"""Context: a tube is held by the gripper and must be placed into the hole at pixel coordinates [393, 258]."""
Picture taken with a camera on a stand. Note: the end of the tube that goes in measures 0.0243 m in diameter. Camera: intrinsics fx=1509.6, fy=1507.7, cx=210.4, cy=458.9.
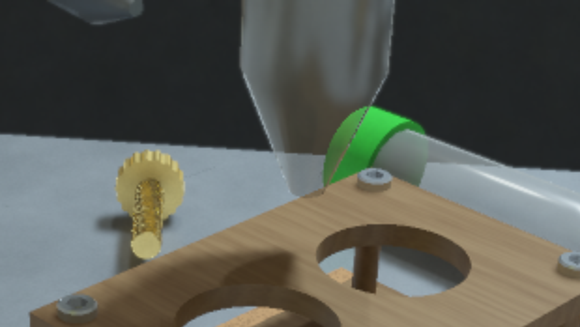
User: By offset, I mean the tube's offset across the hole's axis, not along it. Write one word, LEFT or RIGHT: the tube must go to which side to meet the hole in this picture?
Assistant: RIGHT
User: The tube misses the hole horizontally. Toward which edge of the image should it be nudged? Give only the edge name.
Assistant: right
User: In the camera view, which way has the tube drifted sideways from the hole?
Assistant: To the left
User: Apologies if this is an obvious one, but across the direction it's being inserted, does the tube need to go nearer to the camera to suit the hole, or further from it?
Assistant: nearer
